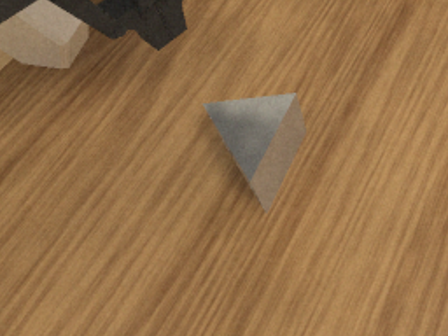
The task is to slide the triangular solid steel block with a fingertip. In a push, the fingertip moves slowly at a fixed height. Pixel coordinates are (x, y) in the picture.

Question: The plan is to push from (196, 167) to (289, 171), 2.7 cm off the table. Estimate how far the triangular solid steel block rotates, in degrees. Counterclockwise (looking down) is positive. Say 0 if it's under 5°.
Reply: 47
